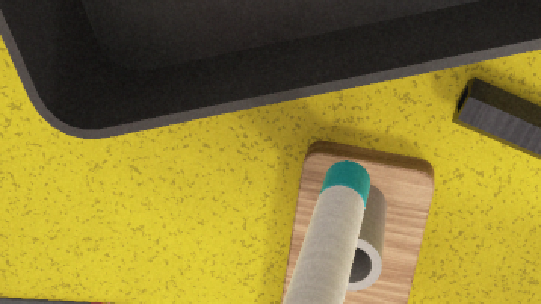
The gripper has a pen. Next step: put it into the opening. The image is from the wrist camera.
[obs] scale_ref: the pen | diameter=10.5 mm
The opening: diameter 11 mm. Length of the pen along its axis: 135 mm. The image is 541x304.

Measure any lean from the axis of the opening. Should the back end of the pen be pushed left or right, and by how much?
Right, 2°
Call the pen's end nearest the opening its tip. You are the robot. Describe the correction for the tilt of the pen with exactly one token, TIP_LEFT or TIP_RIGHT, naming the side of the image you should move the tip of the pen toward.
TIP_LEFT
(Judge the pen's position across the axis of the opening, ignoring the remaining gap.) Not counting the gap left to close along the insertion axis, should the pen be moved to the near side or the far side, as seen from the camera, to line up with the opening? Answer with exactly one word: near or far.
far
